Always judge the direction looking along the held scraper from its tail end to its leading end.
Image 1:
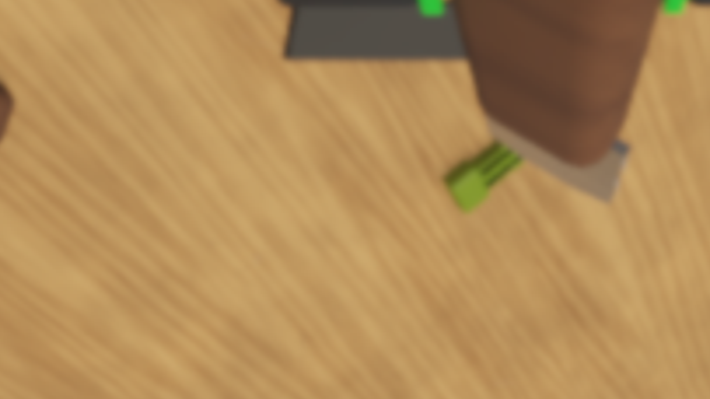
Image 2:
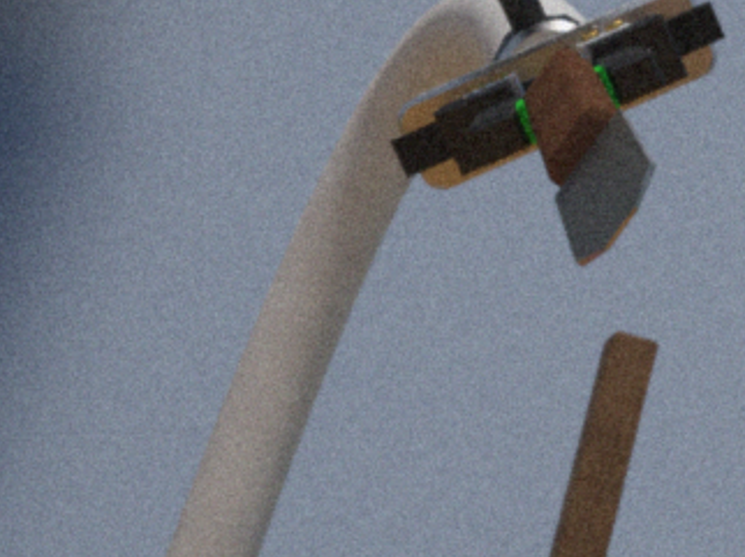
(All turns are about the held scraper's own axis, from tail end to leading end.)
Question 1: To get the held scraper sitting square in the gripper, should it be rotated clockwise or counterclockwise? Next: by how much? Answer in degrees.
Counterclockwise, 31°

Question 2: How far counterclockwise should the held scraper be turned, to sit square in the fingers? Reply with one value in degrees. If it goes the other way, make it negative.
31
